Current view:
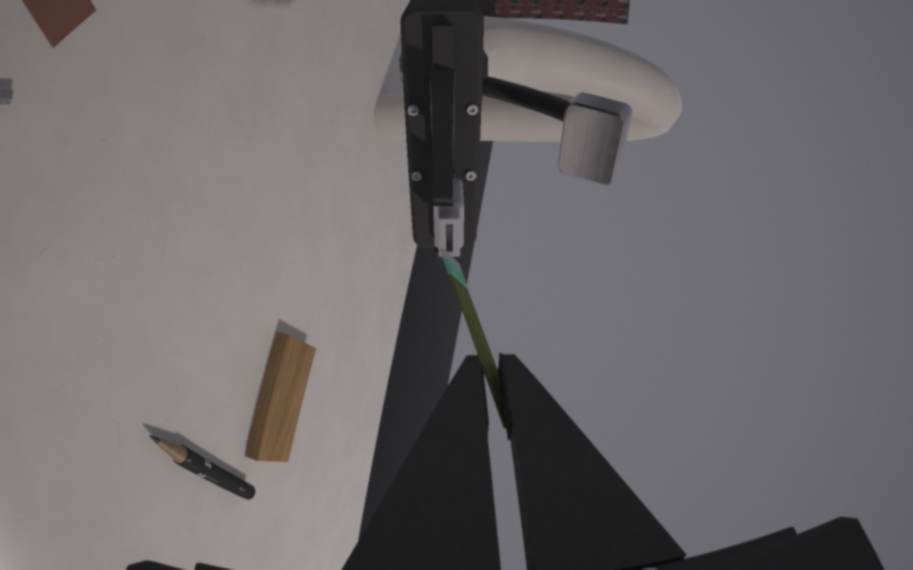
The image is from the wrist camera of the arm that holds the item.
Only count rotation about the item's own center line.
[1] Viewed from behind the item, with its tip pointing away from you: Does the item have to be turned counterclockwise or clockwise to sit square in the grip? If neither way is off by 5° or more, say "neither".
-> clockwise
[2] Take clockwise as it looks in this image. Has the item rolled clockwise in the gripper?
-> no
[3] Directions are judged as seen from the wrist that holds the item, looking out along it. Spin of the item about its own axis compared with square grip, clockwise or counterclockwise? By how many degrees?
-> 30° counterclockwise
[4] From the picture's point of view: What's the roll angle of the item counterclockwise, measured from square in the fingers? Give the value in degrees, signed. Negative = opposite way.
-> +30
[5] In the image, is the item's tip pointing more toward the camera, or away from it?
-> away
